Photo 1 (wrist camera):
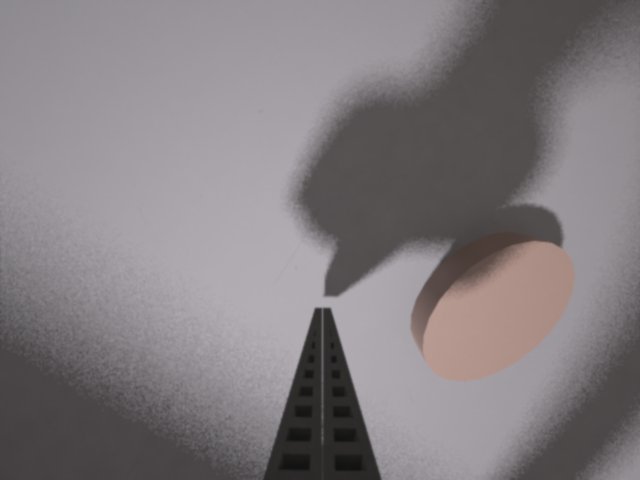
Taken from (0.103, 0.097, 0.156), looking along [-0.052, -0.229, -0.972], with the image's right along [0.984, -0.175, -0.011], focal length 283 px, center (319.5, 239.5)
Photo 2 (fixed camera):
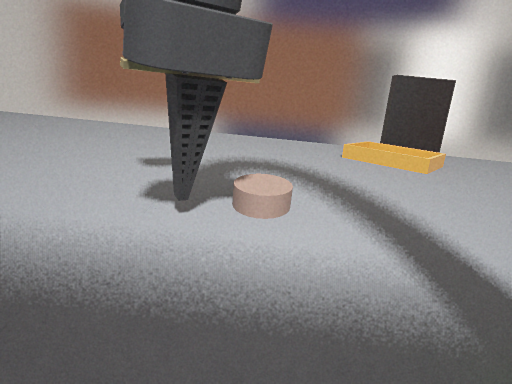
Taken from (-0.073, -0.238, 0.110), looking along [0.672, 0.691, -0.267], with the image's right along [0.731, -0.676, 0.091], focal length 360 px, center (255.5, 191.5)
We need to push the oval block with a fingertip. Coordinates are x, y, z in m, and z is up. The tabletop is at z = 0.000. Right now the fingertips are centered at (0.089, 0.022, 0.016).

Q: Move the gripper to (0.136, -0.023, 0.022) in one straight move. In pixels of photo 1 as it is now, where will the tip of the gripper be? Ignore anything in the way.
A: (420, 383)

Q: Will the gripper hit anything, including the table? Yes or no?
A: No
